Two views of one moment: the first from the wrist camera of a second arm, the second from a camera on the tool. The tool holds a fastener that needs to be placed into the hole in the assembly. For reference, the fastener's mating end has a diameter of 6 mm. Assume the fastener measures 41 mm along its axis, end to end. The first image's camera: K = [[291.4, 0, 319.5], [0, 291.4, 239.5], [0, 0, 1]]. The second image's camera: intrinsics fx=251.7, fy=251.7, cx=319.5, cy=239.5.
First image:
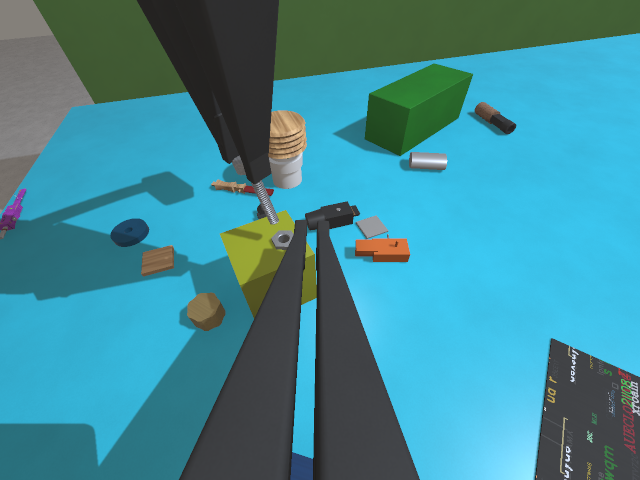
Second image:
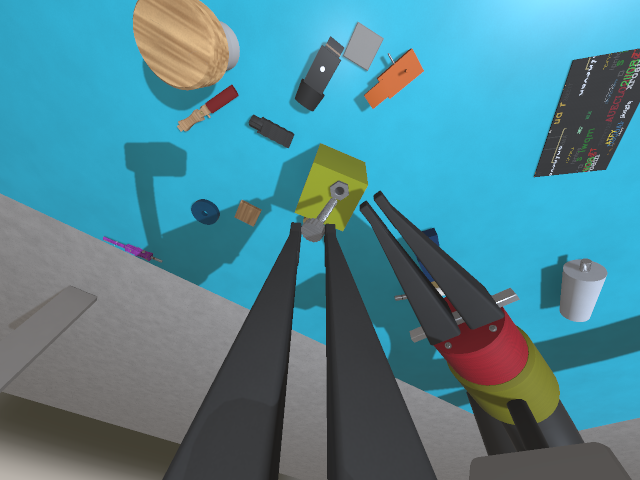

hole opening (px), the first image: [283, 238]
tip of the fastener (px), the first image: [274, 221]
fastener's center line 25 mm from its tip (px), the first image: [258, 185]
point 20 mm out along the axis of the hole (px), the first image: [279, 214]
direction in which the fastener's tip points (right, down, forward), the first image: [0.26, 0.74, 0.62]
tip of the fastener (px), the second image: [333, 201]
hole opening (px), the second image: [339, 191]
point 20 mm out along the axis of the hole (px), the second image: [338, 203]
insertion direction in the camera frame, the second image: [0.10, -0.59, 0.80]
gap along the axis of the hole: 13.3 mm
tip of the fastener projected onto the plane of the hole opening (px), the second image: [334, 193]
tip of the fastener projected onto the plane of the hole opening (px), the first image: [277, 237]

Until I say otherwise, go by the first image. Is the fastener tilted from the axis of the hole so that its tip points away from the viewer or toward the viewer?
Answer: toward

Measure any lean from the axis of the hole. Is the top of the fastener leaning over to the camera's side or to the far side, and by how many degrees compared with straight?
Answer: To the far side, 12 degrees.

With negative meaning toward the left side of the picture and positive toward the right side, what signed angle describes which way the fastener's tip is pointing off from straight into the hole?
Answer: +11°

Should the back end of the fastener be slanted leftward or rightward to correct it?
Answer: It should be slanted rightward.

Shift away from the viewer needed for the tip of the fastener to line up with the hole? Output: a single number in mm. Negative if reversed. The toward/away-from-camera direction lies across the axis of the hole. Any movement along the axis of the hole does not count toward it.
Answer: -2.0

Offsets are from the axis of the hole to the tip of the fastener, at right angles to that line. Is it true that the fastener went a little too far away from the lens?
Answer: Yes

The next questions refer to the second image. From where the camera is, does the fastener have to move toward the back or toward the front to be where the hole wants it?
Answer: front

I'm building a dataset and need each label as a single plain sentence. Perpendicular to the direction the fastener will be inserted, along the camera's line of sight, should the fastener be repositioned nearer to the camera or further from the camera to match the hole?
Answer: It should be repositioned nearer to the camera.

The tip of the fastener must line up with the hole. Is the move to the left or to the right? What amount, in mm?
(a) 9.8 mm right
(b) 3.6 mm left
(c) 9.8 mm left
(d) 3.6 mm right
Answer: d

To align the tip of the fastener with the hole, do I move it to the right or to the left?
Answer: right
